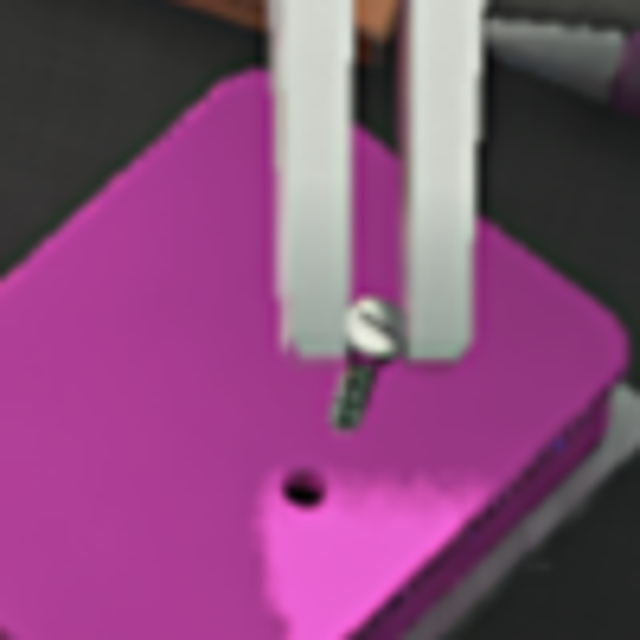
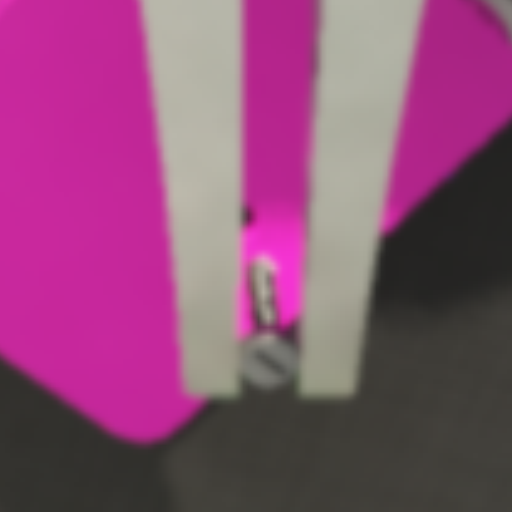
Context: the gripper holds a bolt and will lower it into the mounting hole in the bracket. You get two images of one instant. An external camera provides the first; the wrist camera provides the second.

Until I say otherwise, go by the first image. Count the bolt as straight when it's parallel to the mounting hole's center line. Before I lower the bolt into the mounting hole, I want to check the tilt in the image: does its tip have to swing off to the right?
Yes

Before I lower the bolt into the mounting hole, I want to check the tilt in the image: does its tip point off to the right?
No

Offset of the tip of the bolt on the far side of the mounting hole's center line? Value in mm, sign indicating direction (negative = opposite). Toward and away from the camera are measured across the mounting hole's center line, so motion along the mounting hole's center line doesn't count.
0.6

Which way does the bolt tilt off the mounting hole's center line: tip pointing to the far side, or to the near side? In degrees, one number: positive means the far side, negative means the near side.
3
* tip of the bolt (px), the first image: (344, 420)
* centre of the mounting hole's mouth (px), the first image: (304, 489)
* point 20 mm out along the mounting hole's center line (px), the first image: (332, 368)
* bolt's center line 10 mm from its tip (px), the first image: (363, 364)
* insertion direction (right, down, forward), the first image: [0.03, 0.53, 0.85]
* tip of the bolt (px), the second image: (259, 269)
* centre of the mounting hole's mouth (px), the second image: (237, 222)
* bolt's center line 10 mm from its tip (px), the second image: (265, 322)
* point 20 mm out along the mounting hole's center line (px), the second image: (238, 311)
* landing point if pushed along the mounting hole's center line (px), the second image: (257, 220)
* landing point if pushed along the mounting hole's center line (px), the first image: (328, 489)

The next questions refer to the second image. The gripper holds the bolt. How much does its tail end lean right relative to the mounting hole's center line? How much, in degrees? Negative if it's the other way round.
2

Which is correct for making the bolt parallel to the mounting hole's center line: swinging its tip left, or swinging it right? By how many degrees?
2° right
